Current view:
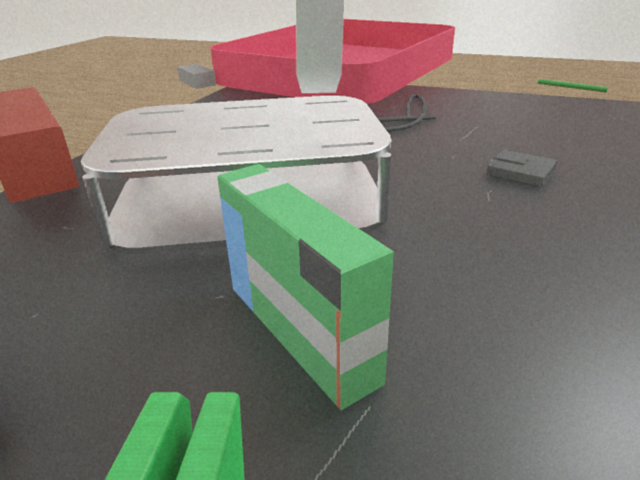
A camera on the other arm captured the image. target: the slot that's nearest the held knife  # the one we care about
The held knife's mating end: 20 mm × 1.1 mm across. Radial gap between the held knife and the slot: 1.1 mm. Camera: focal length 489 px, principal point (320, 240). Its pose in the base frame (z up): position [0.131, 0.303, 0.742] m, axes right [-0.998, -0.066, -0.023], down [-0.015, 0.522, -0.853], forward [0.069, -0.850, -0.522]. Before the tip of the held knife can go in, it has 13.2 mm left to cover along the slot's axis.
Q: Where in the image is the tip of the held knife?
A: (318, 92)
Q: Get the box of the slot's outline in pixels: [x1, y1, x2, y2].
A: [311, 118, 360, 123]
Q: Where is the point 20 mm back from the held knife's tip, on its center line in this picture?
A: (319, 45)
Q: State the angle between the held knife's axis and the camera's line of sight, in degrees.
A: 75
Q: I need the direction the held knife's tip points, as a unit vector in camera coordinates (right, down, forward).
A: [-0.02, 0.85, 0.52]
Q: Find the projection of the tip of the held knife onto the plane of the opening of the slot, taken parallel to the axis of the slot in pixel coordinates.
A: (319, 121)
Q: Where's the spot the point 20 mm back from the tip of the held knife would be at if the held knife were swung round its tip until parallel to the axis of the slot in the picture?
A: (317, 45)
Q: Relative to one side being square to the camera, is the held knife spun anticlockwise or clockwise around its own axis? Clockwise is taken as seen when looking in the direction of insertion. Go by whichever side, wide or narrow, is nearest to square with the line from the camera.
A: anticlockwise
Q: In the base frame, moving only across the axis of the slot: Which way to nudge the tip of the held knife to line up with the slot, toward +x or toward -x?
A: -x
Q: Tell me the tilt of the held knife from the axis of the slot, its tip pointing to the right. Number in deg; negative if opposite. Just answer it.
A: -2
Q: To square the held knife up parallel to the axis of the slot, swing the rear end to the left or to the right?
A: left
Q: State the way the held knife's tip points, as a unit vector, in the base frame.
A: [0.04, 0.00, -1.00]
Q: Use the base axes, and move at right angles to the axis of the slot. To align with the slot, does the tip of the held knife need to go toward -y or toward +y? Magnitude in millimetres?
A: 0.2 mm +y
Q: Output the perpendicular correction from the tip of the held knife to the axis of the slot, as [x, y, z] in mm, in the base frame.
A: [-7.8, 0.2, 0.0]
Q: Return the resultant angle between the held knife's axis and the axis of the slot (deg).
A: 2
